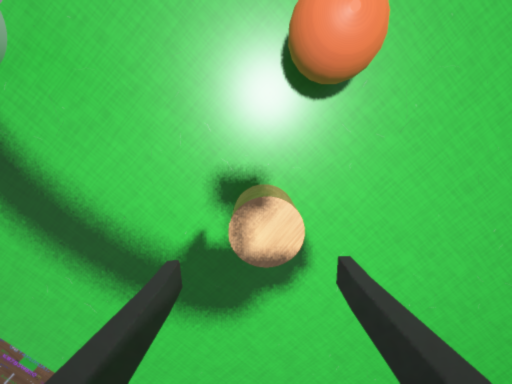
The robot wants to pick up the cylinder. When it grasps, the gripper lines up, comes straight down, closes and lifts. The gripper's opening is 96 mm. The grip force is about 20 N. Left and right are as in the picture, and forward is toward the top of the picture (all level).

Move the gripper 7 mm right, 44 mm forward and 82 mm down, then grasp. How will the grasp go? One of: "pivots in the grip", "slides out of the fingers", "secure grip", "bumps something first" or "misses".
misses

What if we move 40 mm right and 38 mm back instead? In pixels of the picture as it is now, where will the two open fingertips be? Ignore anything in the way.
(246, 326) and (393, 322)

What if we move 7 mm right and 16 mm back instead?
(194, 297) and (346, 293)

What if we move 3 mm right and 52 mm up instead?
(145, 352) and (390, 346)
